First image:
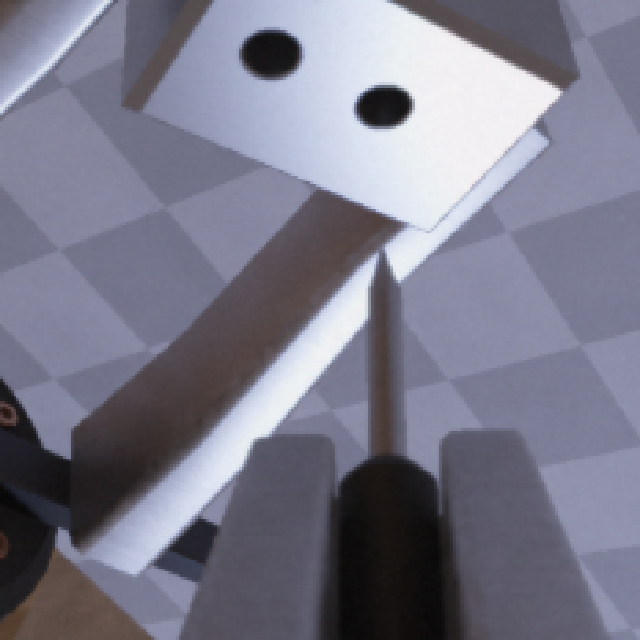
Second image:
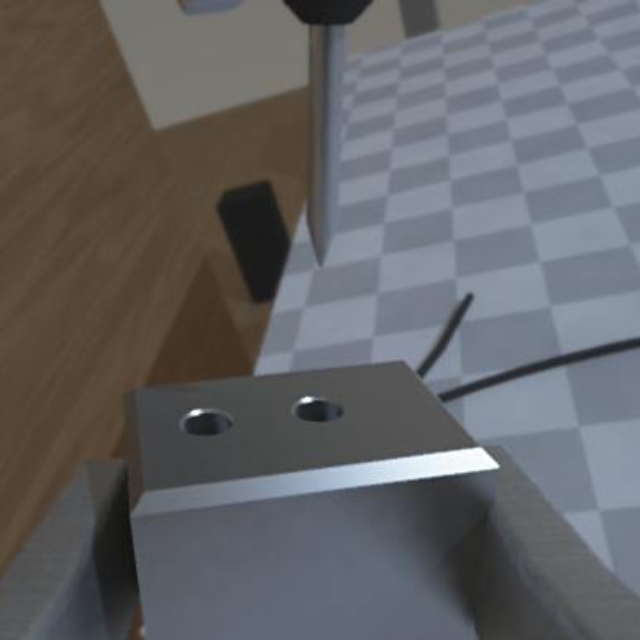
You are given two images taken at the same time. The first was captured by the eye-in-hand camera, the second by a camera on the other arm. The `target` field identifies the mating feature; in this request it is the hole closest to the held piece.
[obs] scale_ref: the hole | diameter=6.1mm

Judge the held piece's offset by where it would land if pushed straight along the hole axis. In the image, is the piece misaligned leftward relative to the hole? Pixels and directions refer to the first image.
Yes
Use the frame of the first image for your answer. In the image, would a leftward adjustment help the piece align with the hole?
No
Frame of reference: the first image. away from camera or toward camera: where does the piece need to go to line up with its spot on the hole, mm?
toward camera, 1.6 mm
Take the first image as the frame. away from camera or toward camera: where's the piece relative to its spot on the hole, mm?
away from camera, 1.6 mm
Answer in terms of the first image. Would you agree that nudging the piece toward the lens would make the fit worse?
No
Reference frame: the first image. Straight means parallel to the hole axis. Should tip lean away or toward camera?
away
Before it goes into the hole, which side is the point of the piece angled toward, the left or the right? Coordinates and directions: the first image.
It's angled toward the right.
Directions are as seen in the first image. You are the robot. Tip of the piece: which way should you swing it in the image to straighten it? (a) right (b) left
b
